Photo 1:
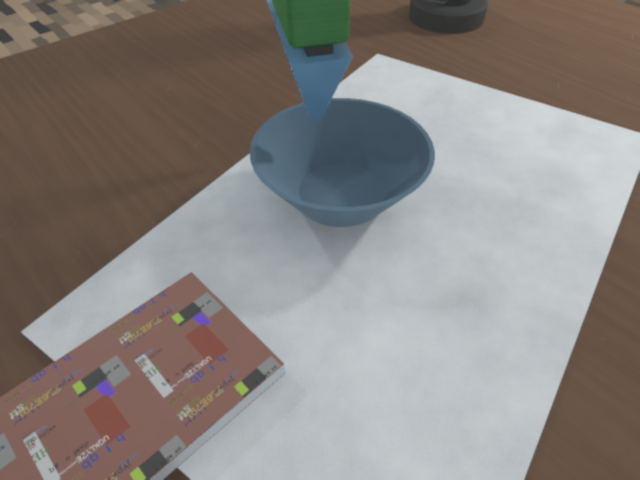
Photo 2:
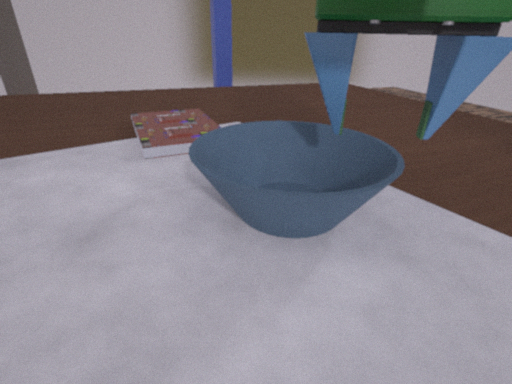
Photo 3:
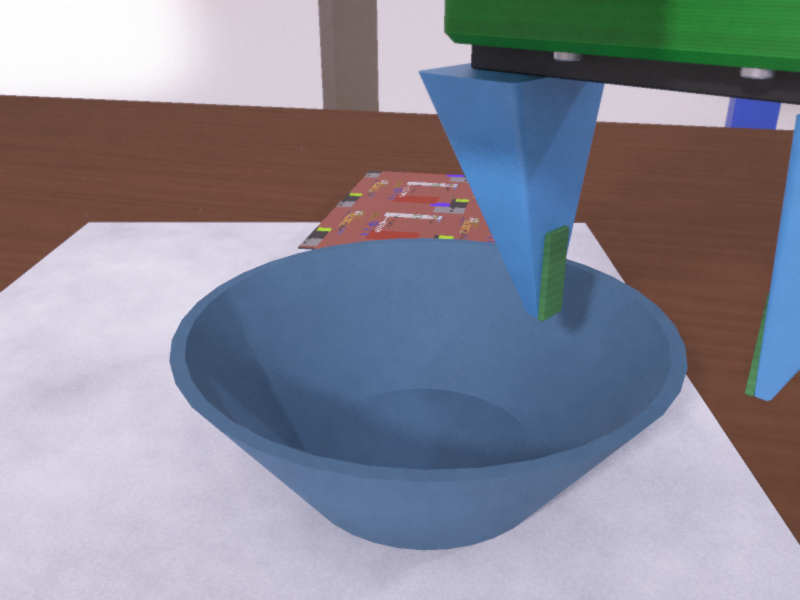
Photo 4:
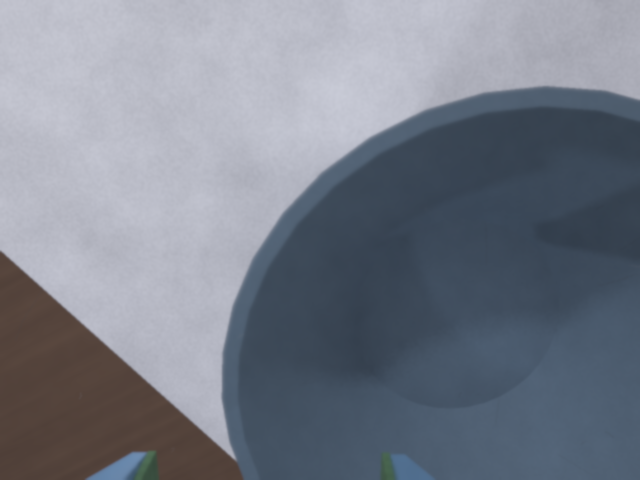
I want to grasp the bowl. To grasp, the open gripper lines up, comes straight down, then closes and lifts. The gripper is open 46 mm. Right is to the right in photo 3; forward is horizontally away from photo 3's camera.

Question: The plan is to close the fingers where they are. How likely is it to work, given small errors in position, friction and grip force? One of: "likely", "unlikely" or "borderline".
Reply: unlikely
